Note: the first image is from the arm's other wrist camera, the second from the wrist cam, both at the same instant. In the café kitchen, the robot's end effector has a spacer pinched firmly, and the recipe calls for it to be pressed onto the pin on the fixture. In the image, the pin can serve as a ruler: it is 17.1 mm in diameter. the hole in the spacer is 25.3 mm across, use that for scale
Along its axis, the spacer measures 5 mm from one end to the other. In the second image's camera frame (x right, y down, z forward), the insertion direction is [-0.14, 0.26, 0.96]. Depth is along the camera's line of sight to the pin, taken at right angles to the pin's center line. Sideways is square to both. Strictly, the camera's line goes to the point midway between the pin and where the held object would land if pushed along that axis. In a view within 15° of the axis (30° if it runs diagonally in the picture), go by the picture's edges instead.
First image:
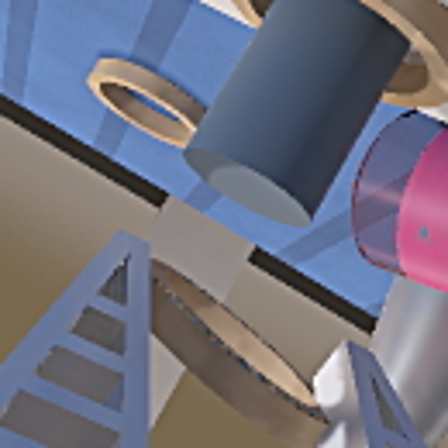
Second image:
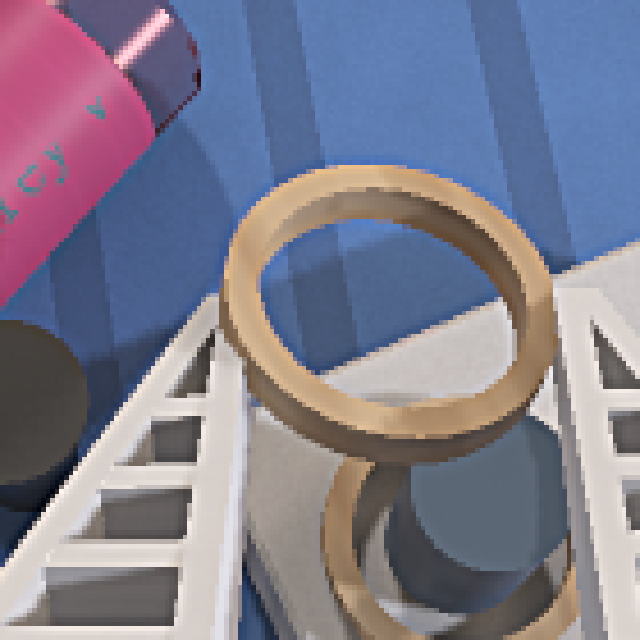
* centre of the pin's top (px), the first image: [246, 188]
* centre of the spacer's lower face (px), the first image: [241, 338]
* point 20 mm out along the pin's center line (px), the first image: [161, 335]
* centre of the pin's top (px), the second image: [496, 488]
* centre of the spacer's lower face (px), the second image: [384, 324]
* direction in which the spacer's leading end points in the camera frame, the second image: [-0.23, 0.55, 0.80]
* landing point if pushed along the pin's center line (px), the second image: [371, 364]
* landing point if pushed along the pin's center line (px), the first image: [291, 249]
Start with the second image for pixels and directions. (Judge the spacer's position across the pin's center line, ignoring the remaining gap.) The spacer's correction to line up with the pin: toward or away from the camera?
Toward
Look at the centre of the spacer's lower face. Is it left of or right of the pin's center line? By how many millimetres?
left, 16.7 mm
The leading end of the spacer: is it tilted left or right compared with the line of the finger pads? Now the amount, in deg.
left, 13°
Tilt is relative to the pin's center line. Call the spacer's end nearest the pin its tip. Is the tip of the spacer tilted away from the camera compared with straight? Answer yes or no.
no
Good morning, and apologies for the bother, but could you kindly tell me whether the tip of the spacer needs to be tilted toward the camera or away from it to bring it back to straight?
Away
